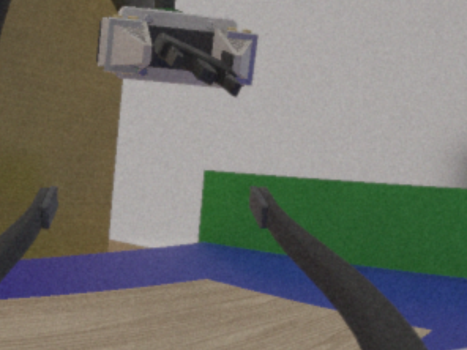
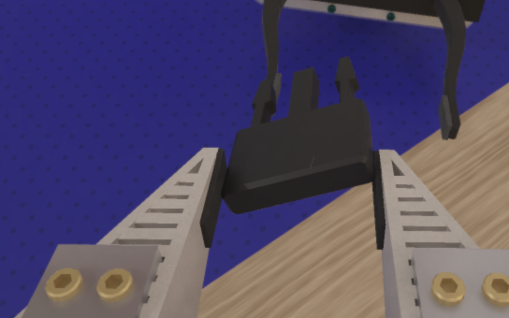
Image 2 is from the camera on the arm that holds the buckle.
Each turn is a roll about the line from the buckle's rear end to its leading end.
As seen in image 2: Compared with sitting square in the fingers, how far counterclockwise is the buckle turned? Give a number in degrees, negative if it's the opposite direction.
19
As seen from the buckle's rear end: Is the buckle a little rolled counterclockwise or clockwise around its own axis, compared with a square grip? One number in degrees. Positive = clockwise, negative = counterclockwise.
-19
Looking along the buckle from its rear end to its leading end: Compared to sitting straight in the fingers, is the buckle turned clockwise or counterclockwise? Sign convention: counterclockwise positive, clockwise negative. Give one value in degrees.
19
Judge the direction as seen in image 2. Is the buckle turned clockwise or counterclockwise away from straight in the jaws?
counterclockwise
